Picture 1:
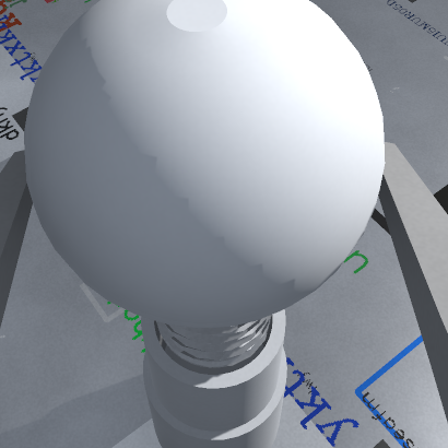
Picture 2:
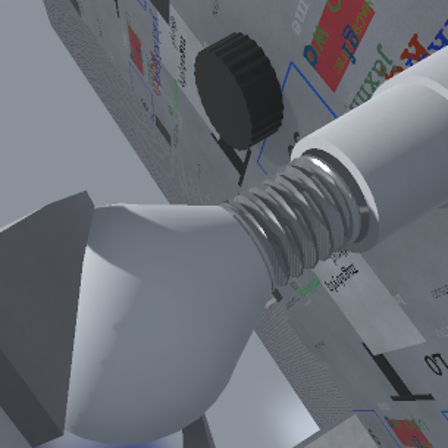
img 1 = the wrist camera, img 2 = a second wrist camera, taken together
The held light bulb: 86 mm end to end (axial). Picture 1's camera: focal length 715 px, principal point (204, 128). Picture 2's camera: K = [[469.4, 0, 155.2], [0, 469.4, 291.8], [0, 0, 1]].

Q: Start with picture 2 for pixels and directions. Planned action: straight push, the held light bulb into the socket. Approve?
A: Yes. It's lined up and straight, so slide it straight in.
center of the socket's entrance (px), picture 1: (213, 316)
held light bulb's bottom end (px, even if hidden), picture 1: (213, 314)
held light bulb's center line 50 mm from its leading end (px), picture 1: (206, 179)
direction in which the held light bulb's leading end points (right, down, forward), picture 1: [0.04, 0.65, 0.76]
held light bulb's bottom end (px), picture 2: (326, 199)
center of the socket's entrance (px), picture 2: (330, 197)
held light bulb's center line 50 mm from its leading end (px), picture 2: (156, 303)
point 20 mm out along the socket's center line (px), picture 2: (264, 237)
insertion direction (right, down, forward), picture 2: [0.86, -0.51, 0.09]
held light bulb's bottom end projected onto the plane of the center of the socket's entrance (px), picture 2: (330, 196)
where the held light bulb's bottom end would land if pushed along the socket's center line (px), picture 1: (213, 316)

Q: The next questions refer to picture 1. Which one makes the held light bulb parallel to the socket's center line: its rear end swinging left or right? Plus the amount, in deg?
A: right, 1°
